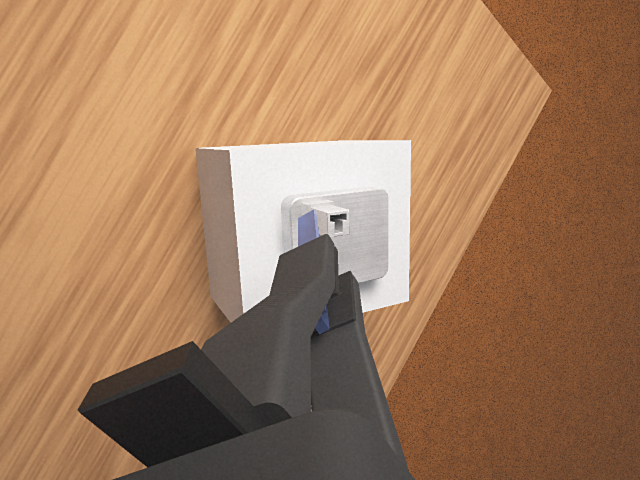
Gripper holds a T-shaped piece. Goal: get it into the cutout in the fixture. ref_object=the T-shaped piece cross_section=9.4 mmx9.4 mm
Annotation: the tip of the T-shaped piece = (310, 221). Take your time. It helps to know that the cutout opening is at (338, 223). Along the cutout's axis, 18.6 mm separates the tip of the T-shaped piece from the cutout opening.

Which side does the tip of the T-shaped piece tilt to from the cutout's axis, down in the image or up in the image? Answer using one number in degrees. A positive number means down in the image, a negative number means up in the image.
-21
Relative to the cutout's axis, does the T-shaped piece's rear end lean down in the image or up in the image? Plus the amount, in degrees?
21° down
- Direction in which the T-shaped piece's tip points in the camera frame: [-0.04, -0.43, 0.90]
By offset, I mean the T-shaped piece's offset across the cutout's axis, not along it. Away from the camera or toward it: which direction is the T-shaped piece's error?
Toward the camera.
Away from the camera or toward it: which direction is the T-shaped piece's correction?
Away from the camera.
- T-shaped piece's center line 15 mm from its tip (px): (311, 233)
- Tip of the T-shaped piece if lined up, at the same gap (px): (355, 229)
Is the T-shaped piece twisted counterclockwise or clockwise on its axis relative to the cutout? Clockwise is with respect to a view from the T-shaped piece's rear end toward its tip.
Counterclockwise
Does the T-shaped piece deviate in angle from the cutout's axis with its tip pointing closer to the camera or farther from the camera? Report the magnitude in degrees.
18° farther
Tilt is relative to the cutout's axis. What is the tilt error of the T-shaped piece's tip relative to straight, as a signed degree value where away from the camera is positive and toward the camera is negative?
+18°
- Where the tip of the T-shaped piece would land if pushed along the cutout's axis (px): (295, 215)
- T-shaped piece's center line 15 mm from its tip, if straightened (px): (324, 226)
